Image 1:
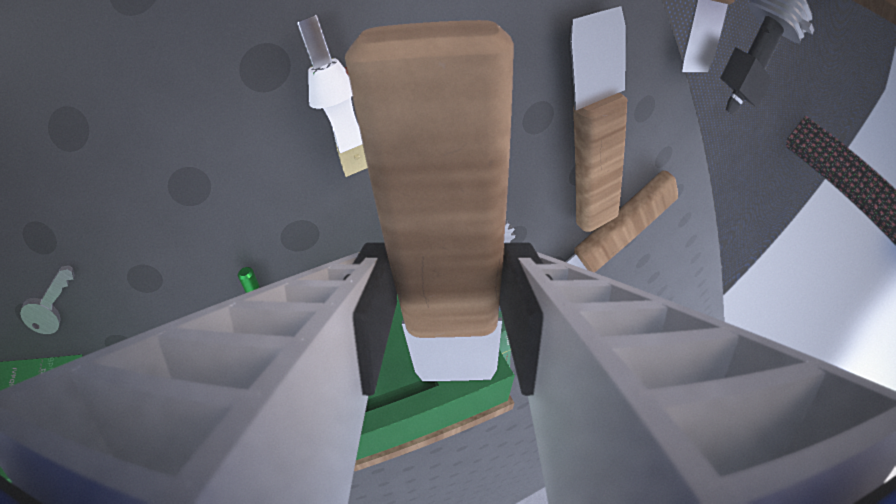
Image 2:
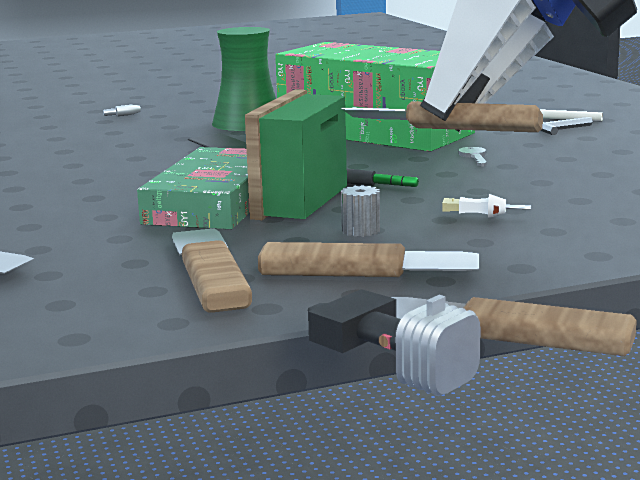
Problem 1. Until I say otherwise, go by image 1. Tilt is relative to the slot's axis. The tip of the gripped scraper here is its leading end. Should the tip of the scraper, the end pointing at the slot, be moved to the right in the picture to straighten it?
No

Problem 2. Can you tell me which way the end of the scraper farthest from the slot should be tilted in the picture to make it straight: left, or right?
Right

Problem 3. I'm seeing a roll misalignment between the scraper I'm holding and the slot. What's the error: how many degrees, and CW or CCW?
24° CW

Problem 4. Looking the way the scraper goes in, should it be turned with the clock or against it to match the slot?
Against it

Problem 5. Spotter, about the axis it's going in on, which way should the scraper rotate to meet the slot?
Counterclockwise

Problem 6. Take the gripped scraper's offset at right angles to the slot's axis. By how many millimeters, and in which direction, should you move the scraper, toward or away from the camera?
6.1 mm away from the camera

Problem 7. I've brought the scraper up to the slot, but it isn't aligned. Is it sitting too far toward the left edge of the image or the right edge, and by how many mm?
The right edge, 21.0 mm

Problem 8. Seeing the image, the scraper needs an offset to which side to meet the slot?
The left

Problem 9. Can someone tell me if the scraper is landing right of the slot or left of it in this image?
It's landing right of it.
